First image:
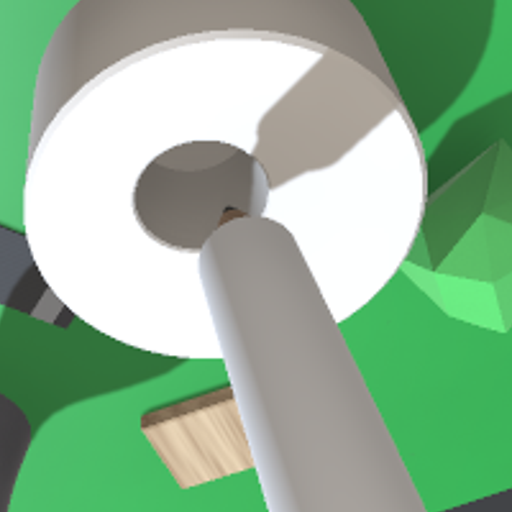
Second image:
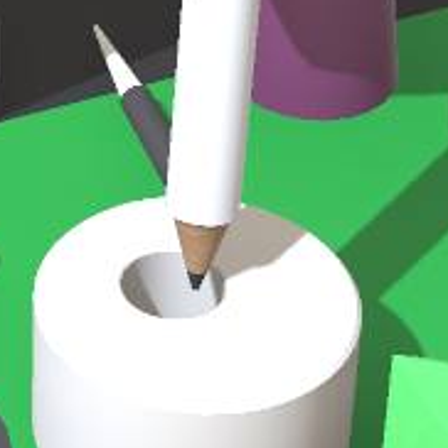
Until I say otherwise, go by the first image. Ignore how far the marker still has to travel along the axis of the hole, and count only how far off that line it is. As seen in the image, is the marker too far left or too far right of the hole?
Too far right

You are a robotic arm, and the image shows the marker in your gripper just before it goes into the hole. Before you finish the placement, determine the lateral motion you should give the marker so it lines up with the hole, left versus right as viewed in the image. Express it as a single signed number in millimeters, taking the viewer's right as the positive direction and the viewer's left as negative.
-4.4 mm

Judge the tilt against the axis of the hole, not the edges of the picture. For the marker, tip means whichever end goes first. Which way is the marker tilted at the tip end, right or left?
Left

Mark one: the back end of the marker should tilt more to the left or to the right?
left

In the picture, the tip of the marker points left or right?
left

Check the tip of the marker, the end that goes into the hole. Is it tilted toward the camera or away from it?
Away from it

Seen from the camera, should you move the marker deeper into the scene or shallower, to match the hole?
Shallower
